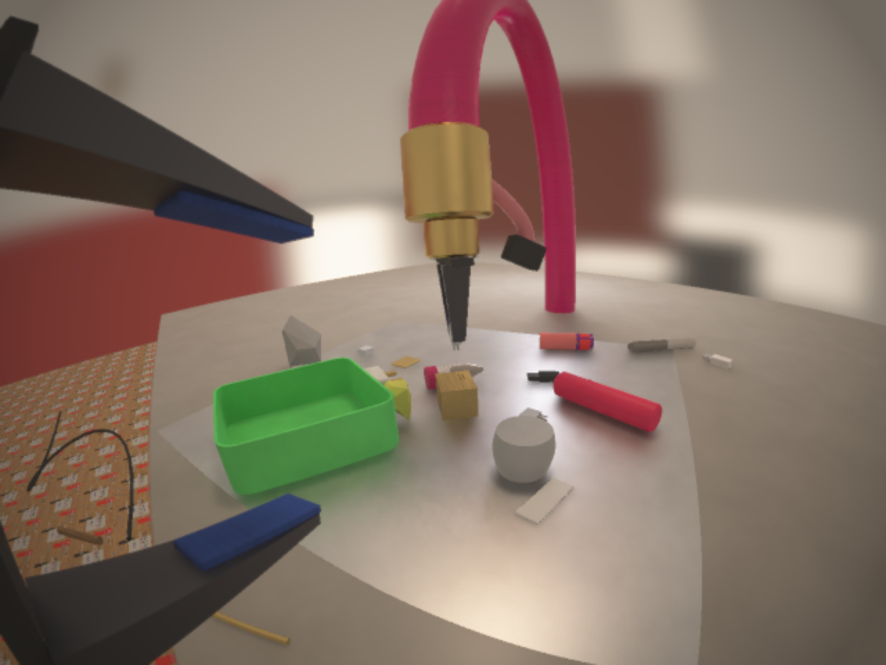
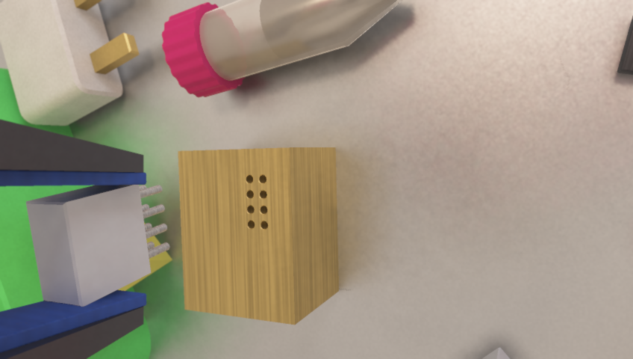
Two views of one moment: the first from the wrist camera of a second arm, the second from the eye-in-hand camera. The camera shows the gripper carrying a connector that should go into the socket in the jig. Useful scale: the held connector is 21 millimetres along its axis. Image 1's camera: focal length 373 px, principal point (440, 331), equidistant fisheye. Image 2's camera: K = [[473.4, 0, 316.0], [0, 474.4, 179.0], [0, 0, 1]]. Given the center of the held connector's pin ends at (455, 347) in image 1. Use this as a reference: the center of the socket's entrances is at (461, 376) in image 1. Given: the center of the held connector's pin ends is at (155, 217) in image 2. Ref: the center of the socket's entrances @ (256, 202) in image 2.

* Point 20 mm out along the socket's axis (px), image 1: (460, 355)
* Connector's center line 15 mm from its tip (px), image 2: (85, 242)
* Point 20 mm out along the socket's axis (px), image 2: (201, 213)
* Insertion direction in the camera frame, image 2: [0.41, -0.06, 0.91]
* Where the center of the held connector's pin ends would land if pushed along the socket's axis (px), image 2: (240, 201)
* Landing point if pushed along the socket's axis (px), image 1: (456, 376)
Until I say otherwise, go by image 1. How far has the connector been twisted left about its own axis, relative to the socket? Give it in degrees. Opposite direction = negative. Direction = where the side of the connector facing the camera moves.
0
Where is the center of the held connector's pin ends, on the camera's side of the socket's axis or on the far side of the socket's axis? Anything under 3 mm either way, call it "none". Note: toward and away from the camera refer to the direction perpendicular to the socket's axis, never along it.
none
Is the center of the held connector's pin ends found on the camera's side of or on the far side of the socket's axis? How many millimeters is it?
0.5 mm to the camera's side
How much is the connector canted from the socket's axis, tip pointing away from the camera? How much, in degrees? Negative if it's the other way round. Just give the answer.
7
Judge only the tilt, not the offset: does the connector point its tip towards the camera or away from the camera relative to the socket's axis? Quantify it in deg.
7° away
